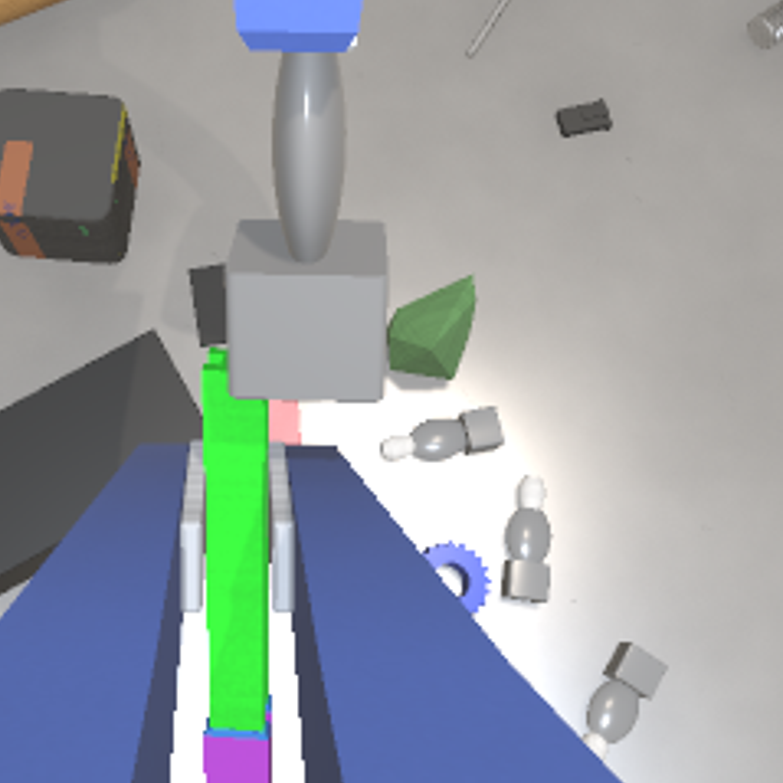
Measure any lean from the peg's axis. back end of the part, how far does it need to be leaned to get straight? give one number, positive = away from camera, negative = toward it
+5°

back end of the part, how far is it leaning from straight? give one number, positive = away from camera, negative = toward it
-5°

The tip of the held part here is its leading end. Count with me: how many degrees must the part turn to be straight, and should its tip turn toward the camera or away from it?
5 degrees, toward the camera.

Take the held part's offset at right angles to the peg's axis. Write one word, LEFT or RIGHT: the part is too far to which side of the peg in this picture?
RIGHT

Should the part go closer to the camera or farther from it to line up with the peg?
Farther

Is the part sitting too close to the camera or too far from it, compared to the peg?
Too close
